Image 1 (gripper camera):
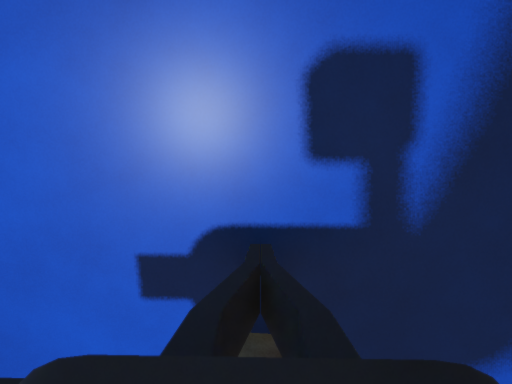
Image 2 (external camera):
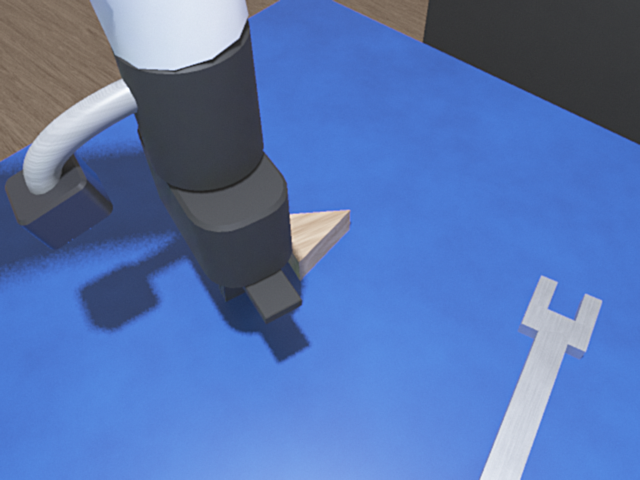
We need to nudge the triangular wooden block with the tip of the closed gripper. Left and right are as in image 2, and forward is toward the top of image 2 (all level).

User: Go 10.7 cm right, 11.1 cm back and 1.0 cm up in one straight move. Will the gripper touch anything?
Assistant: No
